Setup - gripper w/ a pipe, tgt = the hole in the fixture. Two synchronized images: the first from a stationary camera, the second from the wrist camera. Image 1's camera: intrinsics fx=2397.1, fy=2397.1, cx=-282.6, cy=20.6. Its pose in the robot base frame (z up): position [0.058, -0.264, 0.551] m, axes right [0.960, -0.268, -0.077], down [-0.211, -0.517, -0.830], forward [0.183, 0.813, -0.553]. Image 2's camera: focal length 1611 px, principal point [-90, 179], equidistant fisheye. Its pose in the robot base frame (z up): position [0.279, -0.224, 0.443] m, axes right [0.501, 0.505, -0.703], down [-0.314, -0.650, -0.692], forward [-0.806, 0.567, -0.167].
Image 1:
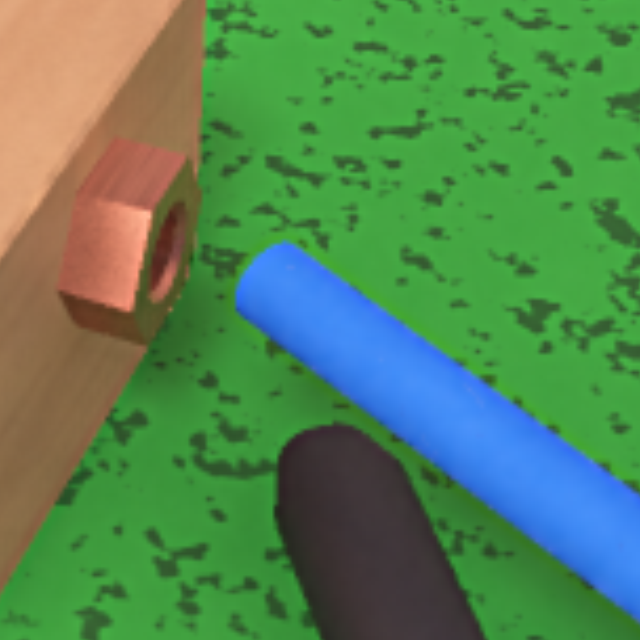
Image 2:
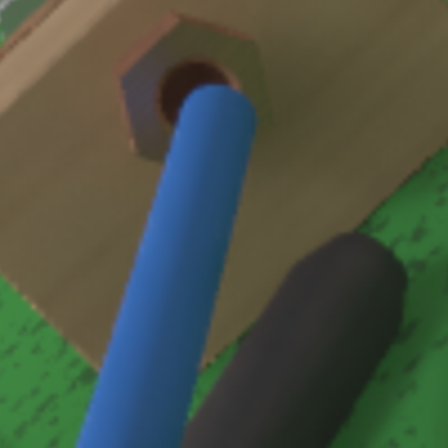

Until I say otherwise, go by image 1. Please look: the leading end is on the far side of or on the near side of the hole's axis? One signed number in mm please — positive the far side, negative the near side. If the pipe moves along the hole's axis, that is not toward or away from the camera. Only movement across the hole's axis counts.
0.7

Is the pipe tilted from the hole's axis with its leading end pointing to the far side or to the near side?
far side

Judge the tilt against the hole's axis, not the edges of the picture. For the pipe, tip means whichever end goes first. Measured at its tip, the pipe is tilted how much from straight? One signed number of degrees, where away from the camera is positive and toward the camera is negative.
+19°

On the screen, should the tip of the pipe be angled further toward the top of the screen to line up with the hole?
No
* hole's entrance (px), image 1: [168, 251]
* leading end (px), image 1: [267, 280]
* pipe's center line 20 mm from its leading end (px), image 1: [419, 393]
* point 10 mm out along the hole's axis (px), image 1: [263, 277]
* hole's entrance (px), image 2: [197, 100]
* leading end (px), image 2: [219, 118]
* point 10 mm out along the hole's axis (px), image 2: [212, 116]
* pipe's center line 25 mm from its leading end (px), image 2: [185, 243]
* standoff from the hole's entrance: 10.4 mm
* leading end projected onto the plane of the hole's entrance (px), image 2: [203, 101]
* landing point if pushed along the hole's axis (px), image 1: [169, 253]

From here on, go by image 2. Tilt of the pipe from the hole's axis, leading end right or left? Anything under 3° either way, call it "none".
right

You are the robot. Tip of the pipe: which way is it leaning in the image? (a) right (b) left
a

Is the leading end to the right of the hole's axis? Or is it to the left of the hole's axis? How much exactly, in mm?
0.7 mm right
